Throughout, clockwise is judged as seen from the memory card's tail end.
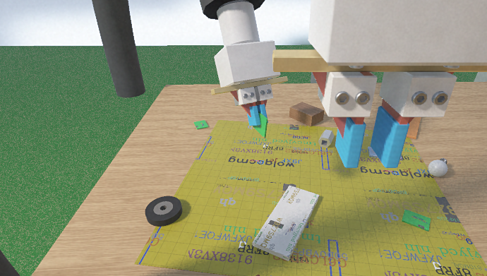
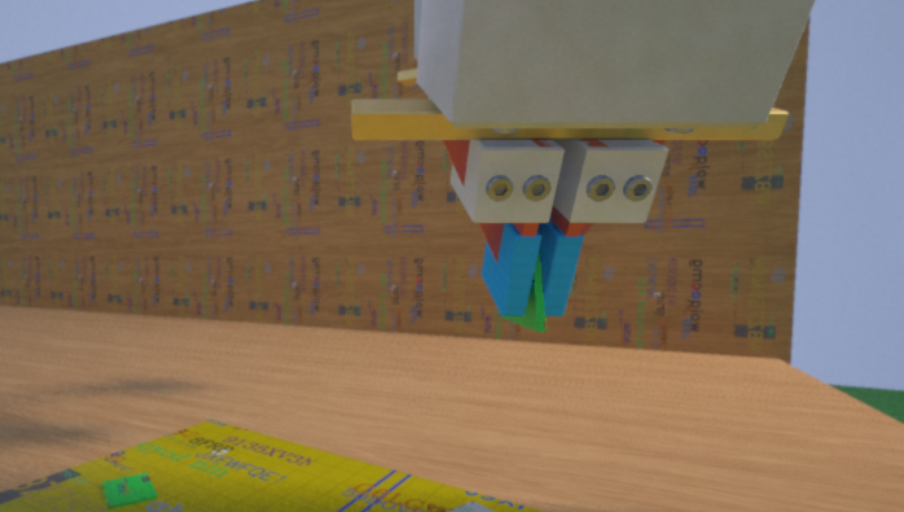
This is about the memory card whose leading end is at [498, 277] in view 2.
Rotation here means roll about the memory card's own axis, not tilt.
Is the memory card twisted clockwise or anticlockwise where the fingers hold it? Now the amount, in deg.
6° anticlockwise
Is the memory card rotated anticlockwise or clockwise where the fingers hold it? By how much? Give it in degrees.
6° anticlockwise
